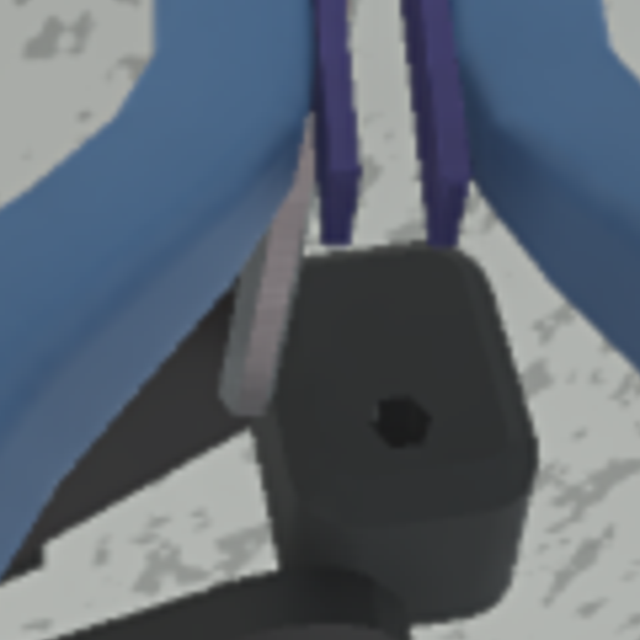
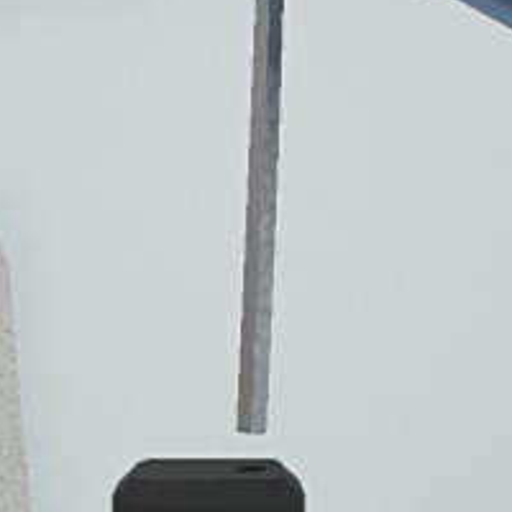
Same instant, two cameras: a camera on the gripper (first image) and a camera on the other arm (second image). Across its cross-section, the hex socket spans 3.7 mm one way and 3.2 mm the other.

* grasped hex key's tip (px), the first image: [245, 395]
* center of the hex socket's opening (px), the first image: [401, 422]
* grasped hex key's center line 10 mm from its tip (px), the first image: [263, 306]
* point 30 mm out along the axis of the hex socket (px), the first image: [443, 112]
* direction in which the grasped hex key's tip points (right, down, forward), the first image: [-0.07, 0.68, 0.73]
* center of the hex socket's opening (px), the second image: [250, 469]
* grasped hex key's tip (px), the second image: [251, 432]
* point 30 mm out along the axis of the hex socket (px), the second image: [247, 172]
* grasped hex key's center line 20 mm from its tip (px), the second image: [261, 214]
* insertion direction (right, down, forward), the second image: [0.01, 0.99, -0.12]
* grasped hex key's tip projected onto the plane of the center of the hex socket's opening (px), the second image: [251, 489]
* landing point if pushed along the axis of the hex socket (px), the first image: [243, 443]

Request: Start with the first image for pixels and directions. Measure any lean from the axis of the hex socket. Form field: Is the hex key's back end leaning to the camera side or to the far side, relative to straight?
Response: The back end leans 2.1° to the camera side.

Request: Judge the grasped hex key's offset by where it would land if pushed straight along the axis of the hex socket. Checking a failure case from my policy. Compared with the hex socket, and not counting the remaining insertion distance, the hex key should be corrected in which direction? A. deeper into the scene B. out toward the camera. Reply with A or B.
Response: A

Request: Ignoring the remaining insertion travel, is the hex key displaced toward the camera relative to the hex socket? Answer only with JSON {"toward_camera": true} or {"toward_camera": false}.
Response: {"toward_camera": true}

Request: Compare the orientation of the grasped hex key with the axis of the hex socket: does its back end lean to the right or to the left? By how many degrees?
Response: 4.6° right

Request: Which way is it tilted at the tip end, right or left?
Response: left

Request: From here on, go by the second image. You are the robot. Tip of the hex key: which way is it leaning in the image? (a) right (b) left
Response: b
